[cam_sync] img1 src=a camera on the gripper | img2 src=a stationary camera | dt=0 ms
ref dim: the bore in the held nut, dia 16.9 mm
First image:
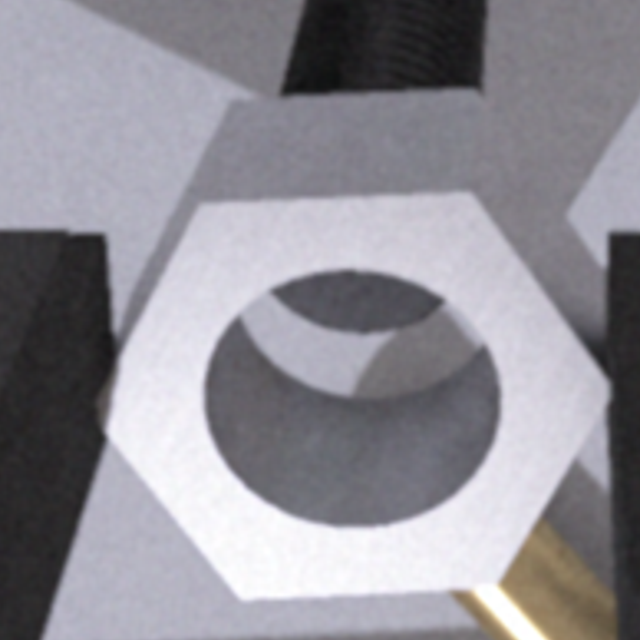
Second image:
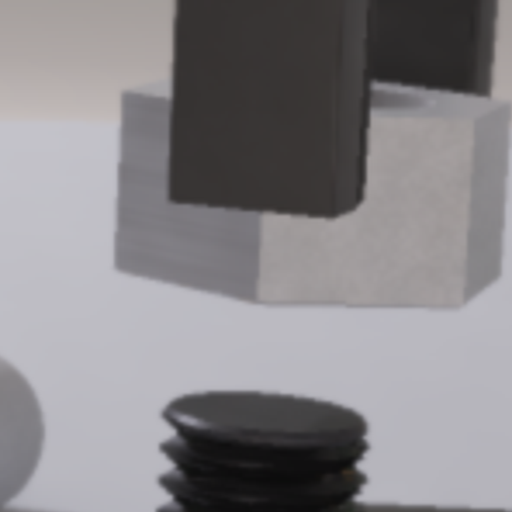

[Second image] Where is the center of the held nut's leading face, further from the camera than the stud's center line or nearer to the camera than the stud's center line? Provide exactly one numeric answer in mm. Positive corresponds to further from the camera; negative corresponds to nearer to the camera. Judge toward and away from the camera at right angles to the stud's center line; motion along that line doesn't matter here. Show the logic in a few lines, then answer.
The second image: leading end at (307, 276), stud at (266, 410)
The first image: leading end at (368, 280), stud at (360, 238)
Let g be the gap along the axis, d the offset away from the second image's camera, and s the offset to the right in the second image
s ≈ 2.5 mm
In the second image it looks 10.2 mm out along the axis: 0.98 g + 0.2 d = 10.2
In the first image it looks 0.9 mm across the axis (right is positive): -0.9 d - 0.43 s = 0.9
Solving: g = 10.9 mm, d = -2.2 mm
Answer: -2.2
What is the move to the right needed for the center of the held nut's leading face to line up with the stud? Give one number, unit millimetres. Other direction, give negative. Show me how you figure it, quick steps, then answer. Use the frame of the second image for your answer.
Leading end at (307, 276), stud at (266, 410)
Gap along the axis ≈ 10.9 mm
Pushed straight on, it lands at (299, 419)
Its miss has a component of 33.9 px to the right
Scale that way ≈ 13.53 px/mm
Offset = 33.9 / 13.53 = 2.5 mm
Answer: -2.5
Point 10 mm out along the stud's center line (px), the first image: (347, 315)
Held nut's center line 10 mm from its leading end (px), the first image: (357, 367)
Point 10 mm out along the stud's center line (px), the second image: (273, 281)
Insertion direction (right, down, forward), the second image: [-0.04, 0.99, 0.09]
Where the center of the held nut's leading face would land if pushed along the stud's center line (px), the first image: (380, 197)
